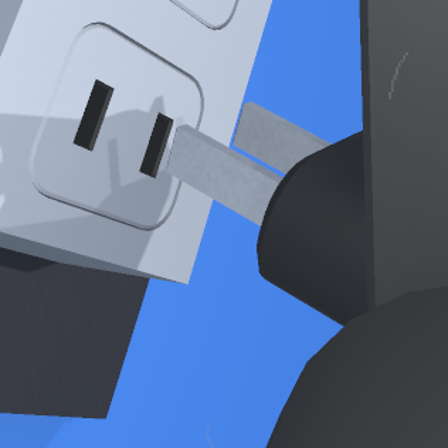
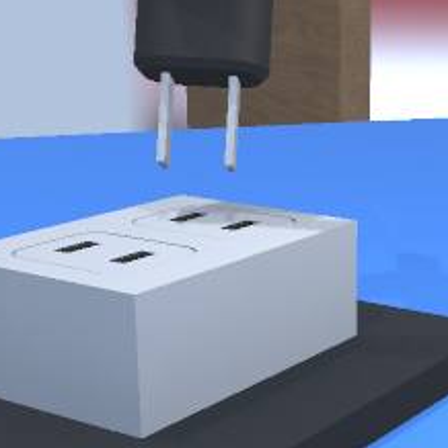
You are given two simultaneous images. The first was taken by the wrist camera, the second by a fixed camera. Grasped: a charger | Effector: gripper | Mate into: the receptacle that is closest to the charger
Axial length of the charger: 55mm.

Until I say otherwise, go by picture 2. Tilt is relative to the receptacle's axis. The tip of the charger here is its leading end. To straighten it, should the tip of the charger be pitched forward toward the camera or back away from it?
The tip should be pitched back away from the camera.
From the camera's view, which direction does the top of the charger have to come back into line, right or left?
Left
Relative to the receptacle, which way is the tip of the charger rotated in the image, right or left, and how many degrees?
Left, 5 degrees
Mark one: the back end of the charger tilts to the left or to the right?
right
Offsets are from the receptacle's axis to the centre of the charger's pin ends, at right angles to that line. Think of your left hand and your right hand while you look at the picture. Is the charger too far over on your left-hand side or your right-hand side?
It's too far over on the left-hand side.
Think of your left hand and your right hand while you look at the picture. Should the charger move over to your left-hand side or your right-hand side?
It should move over to the right-hand side.
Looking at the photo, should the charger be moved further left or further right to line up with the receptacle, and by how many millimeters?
Further right, 3 mm
